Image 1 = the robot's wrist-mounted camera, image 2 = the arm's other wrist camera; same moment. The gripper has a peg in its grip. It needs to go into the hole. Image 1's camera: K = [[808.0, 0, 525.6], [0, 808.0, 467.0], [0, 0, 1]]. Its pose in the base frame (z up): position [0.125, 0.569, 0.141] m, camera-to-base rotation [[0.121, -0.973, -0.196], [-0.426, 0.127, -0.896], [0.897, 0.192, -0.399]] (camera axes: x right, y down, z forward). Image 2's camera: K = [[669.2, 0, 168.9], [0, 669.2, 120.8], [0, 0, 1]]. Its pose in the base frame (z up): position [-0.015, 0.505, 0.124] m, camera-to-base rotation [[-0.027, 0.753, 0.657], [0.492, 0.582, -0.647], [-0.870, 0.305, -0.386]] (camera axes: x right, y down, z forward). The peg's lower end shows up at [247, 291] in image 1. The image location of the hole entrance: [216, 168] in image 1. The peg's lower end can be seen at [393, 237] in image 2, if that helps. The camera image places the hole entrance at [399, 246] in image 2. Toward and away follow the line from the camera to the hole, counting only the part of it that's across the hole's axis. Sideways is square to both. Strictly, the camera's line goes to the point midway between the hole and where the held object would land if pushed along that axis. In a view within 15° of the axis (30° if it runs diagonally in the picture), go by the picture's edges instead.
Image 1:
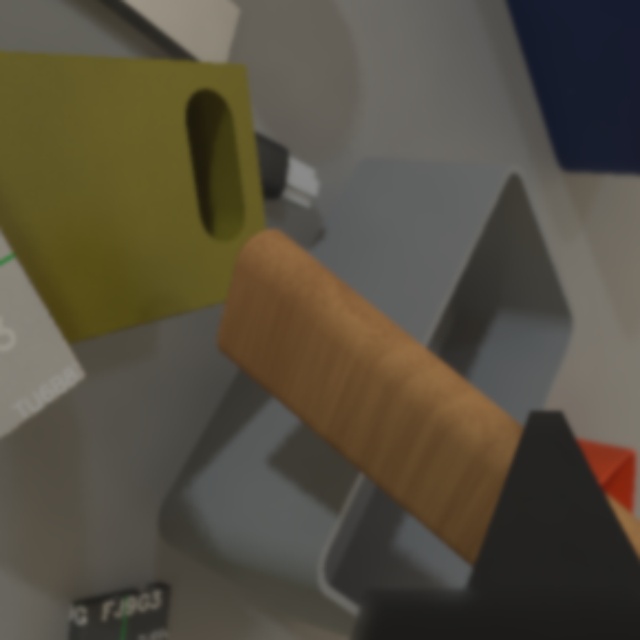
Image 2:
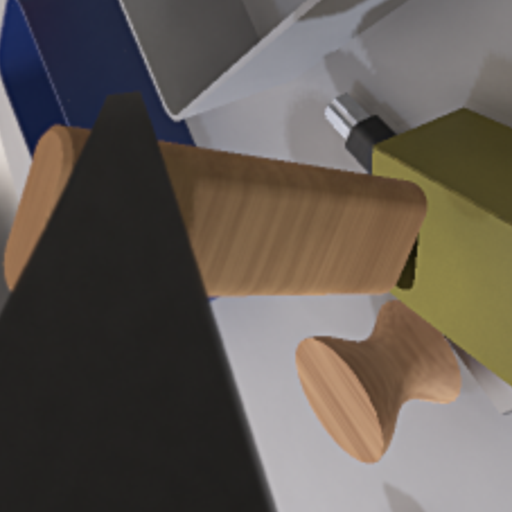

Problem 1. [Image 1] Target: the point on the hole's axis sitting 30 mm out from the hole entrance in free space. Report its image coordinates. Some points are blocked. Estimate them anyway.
[324, 174]
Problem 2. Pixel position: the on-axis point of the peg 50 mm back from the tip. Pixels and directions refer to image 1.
[424, 439]
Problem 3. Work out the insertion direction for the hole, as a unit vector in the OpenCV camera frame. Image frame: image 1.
[-0.90, -0.19, 0.40]
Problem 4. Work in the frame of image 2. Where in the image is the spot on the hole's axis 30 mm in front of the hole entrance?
[322, 285]
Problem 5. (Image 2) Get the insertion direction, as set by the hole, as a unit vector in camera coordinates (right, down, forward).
[0.87, -0.31, 0.39]
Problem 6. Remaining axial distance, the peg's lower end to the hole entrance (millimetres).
19.4 mm
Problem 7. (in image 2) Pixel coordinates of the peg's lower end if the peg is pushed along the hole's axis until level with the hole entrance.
[446, 211]
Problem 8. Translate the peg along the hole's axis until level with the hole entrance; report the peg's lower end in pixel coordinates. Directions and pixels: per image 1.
[179, 281]
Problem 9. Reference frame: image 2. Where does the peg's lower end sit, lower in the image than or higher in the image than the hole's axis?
Higher
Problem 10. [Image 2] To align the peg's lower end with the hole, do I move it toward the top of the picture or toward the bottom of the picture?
Down
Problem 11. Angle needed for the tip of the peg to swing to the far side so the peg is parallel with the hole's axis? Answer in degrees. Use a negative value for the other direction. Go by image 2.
-24.3
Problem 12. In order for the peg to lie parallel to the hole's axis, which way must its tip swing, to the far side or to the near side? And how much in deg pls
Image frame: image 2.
Near side, 24.3°
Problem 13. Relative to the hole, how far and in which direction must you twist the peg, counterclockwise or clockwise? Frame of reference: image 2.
Twist it 1.7° clockwise.
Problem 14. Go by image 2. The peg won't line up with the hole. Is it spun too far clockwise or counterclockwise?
It's spun 1.7° too far counterclockwise.
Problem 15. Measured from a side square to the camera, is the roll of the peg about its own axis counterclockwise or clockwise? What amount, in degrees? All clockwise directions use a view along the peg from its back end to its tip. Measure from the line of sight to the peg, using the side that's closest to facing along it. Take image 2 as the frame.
Clockwise, 24.6°
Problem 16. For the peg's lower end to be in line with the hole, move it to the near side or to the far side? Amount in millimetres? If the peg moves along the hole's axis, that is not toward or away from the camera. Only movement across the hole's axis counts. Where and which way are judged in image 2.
Far side, 26.9 mm
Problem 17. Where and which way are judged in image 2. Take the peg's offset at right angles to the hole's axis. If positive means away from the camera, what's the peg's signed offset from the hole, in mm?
-26.9 mm
